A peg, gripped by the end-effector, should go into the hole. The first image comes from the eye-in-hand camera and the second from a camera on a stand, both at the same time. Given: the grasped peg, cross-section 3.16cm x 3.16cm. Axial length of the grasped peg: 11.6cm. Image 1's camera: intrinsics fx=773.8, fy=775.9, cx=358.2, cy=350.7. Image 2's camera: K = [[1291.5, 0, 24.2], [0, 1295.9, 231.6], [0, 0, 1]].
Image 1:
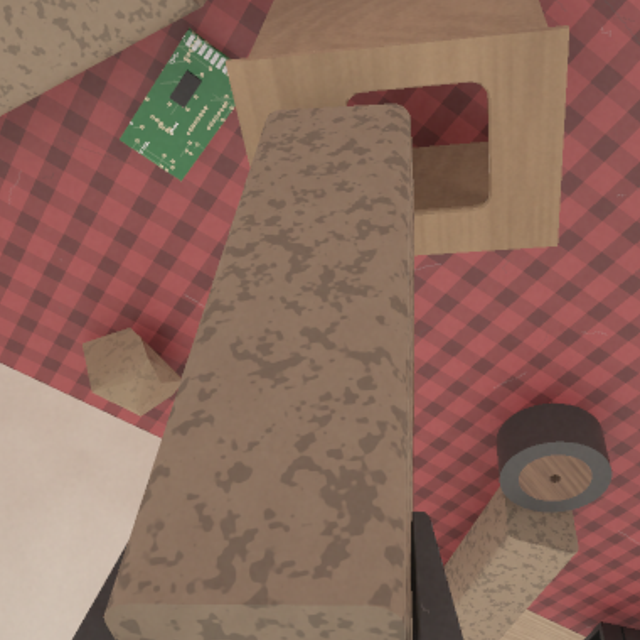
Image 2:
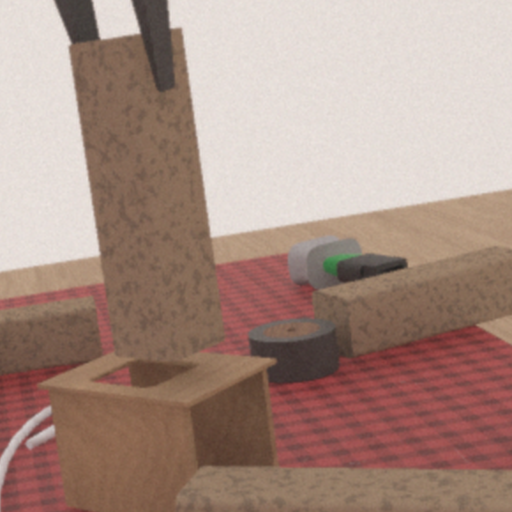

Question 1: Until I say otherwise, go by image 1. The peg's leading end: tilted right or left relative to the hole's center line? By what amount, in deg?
0 degrees
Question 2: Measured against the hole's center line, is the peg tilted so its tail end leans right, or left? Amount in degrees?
0 degrees
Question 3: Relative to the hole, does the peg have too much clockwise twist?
Yes.
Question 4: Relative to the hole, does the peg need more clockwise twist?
No.
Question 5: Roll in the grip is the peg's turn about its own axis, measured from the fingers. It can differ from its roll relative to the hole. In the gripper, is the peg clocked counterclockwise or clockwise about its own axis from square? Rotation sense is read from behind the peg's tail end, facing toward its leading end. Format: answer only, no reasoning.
counterclockwise
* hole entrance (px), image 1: (420, 154)
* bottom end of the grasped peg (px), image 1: (342, 173)
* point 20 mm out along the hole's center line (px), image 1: (419, 197)
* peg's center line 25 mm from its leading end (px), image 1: (333, 235)
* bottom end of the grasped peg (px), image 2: (170, 347)
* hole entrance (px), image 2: (144, 372)
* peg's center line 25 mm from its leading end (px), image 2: (160, 282)
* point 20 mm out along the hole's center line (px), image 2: (136, 321)
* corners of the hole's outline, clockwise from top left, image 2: (85, 380), (139, 357), (202, 363), (149, 388)
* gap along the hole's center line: 11.9 mm
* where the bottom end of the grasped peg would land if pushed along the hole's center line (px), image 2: (174, 377)
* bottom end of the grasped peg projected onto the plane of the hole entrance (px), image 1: (346, 149)
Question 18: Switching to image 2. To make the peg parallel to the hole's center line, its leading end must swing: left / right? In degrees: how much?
0 degrees
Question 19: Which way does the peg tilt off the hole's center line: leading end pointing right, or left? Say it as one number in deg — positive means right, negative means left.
0
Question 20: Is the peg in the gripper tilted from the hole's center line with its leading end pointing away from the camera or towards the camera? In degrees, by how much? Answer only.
0 degrees
